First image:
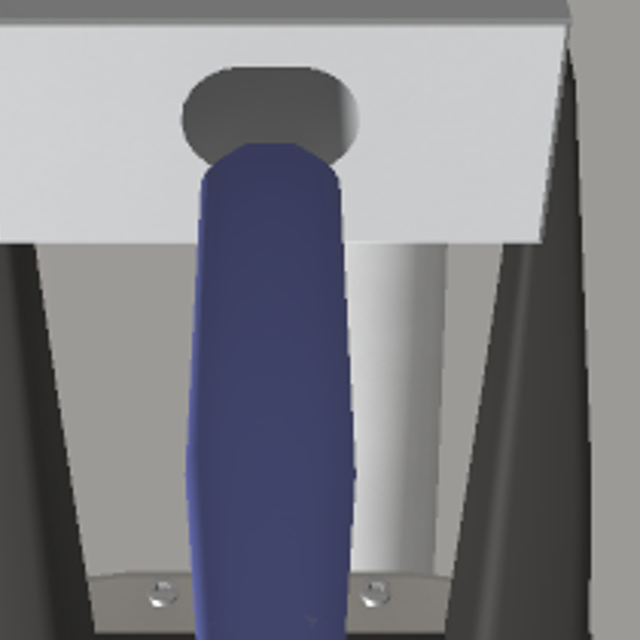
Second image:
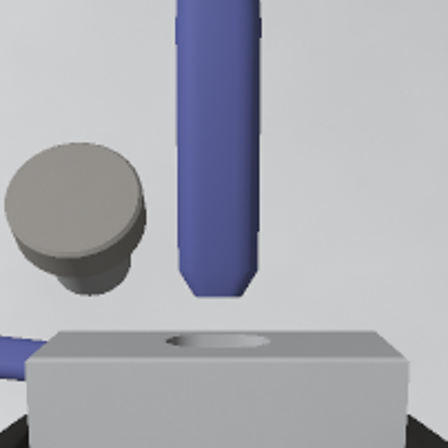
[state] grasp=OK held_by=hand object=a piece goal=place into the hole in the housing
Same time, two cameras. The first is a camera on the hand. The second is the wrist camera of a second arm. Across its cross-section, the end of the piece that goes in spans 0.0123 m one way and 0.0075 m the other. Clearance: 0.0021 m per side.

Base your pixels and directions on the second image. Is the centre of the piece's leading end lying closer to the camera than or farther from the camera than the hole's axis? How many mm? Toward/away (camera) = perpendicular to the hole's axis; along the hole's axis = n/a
0 mm
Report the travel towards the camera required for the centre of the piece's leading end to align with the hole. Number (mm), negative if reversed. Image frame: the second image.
0
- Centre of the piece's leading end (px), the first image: (270, 163)
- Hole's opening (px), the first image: (270, 121)
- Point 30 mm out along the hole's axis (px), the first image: (270, 331)
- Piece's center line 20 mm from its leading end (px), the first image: (270, 306)
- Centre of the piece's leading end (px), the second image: (218, 296)
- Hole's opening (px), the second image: (218, 340)
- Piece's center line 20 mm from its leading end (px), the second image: (218, 160)
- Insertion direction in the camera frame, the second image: [0.00, 0.97, 0.24]
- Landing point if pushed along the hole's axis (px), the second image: (218, 340)
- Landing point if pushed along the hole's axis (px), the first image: (270, 121)
